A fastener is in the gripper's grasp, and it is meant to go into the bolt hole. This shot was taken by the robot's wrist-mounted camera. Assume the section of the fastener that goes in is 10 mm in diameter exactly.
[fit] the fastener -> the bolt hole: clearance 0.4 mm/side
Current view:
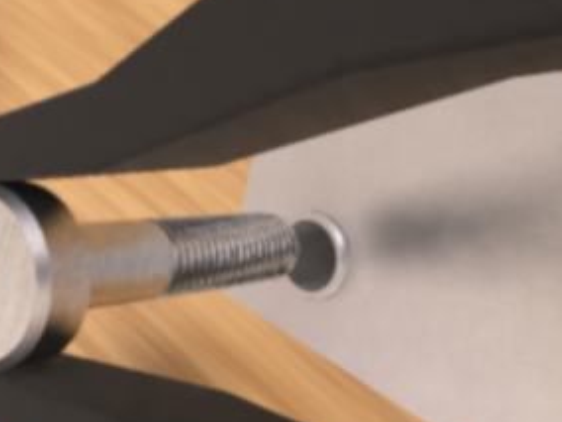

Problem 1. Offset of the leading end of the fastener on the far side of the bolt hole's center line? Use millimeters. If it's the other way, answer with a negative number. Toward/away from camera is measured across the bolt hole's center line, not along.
-2.4
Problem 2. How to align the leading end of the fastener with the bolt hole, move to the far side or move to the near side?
far side
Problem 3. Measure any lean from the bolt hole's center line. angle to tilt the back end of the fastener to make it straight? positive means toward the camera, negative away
-17.3°
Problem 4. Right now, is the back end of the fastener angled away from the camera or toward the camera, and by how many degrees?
Toward the camera, 17.3 degrees
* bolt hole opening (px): [308, 255]
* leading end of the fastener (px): [266, 246]
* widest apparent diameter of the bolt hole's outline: 73 px
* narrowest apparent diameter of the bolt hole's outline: 55 px
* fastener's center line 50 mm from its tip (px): [24, 271]
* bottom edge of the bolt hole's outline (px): [312, 292]
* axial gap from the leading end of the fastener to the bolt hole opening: 10.2 mm
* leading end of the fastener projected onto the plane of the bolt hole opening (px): [319, 242]
